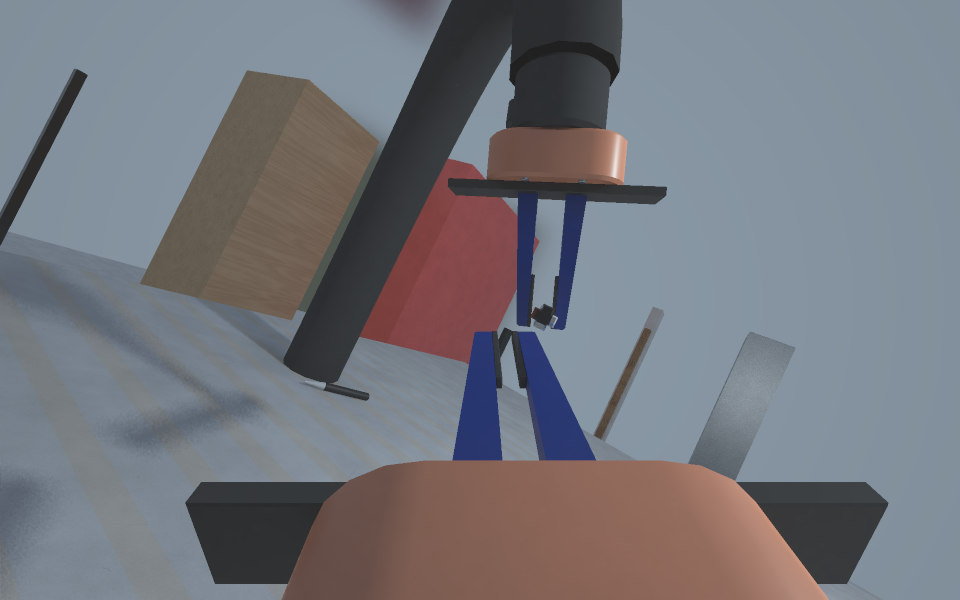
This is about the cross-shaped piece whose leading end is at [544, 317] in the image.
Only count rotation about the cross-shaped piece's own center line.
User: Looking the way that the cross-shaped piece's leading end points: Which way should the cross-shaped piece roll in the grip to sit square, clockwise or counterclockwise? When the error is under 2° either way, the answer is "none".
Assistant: Clockwise
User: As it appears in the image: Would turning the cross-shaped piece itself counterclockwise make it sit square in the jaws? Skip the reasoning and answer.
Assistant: Yes
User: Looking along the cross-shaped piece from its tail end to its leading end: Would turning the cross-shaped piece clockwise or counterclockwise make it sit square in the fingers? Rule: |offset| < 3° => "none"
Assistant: Clockwise
